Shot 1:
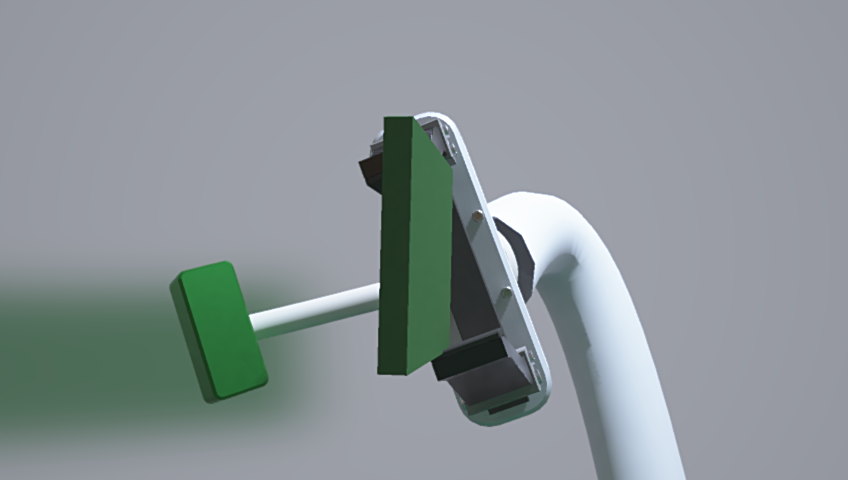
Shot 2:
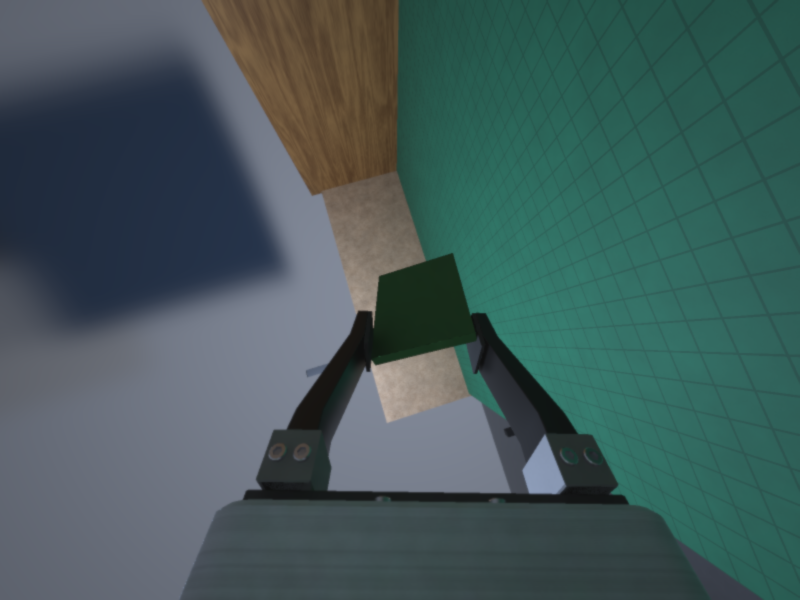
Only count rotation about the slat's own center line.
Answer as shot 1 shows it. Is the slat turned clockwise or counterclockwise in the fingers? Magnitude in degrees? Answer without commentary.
Clockwise, 21.6°

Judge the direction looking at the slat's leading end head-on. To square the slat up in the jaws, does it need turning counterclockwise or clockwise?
Counterclockwise

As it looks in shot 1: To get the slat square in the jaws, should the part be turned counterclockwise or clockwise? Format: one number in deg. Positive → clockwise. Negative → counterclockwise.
-21.6

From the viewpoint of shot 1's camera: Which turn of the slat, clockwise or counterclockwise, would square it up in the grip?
Counterclockwise
